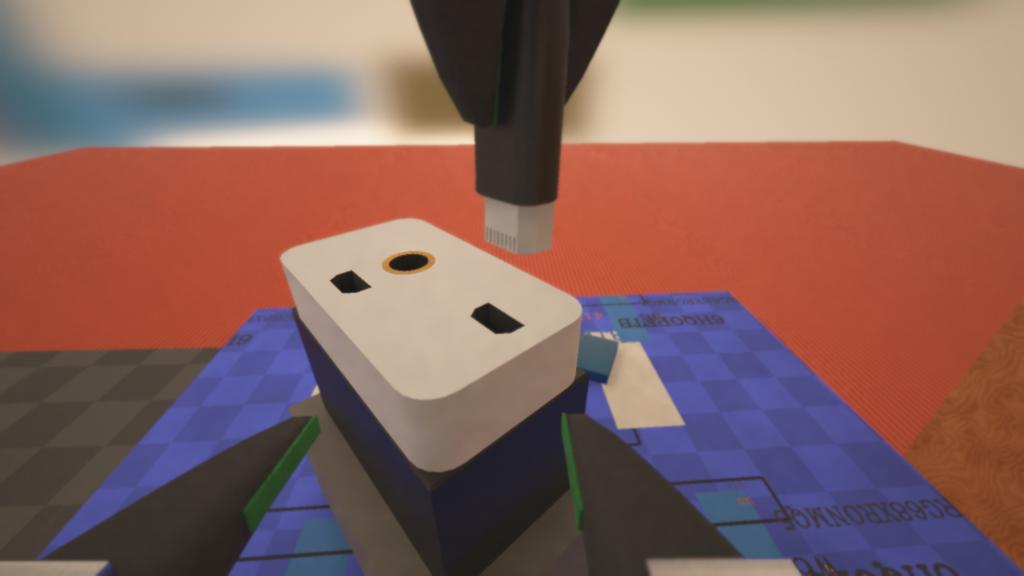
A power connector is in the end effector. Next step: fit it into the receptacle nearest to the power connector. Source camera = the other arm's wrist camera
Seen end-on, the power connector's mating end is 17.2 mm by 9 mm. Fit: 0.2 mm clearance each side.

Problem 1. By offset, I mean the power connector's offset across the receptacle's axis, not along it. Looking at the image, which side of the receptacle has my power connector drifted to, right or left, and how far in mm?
Right, 5.7 mm
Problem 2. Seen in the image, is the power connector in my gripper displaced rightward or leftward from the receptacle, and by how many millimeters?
Rightward, 5.7 mm
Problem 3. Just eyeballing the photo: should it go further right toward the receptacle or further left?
It should go further left.
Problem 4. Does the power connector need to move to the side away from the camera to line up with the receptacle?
Yes
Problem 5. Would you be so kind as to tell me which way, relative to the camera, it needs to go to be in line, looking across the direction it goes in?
Away from the camera
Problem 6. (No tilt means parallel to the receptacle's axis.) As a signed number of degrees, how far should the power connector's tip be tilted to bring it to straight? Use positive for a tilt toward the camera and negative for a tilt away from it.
-5°
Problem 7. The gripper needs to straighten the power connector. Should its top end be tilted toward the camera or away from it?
toward
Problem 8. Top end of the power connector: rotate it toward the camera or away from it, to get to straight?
Toward
